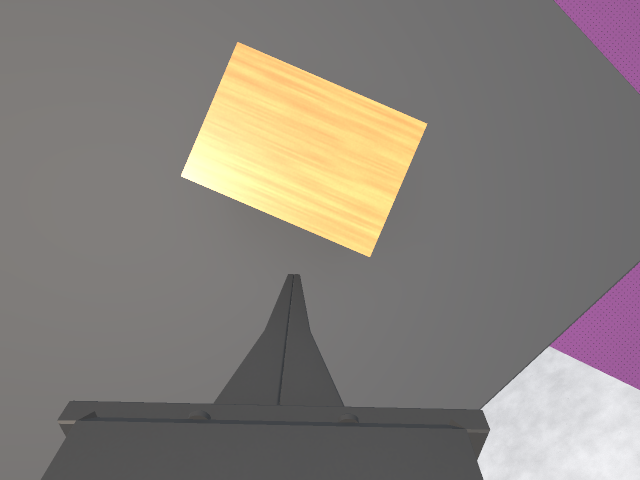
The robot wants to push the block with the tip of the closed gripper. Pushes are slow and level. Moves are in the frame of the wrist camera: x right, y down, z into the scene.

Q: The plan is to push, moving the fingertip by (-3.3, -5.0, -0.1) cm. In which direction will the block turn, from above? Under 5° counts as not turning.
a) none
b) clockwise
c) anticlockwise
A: b

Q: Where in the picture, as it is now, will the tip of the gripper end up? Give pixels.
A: (209, 152)

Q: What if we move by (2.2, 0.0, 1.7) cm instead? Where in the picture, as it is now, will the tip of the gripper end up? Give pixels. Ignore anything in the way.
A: (347, 276)

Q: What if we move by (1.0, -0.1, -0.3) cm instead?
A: (319, 279)

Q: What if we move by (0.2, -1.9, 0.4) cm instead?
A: (300, 231)

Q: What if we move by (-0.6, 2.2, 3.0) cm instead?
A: (285, 319)

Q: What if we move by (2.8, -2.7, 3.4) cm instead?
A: (356, 217)

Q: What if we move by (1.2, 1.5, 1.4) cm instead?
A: (325, 312)

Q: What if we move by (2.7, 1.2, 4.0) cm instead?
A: (353, 295)
